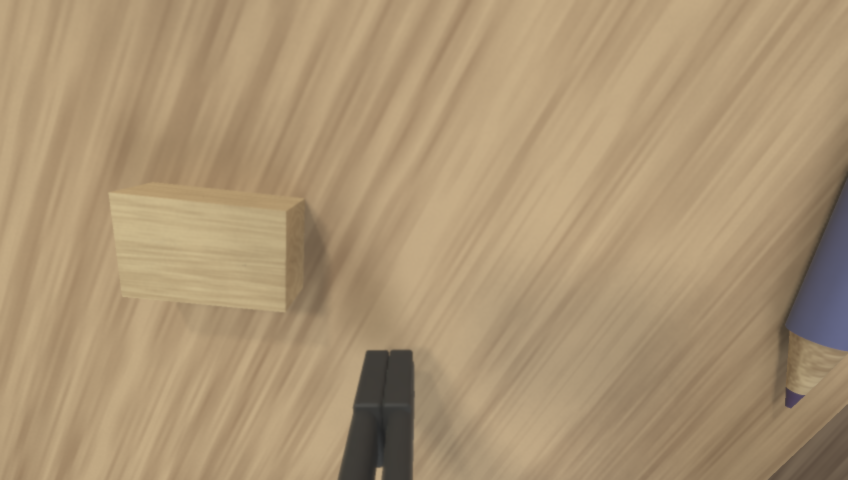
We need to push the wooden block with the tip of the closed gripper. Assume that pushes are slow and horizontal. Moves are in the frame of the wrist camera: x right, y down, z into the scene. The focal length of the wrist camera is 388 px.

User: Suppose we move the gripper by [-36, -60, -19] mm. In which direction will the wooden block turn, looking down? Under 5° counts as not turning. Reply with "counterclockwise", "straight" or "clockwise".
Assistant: counterclockwise

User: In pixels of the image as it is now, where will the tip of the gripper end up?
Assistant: [242, 165]

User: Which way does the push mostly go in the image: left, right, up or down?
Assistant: up

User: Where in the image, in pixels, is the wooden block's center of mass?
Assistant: [217, 245]

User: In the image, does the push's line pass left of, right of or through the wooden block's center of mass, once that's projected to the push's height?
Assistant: Right of it

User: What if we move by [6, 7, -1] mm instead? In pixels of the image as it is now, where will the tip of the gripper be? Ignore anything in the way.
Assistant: [408, 402]
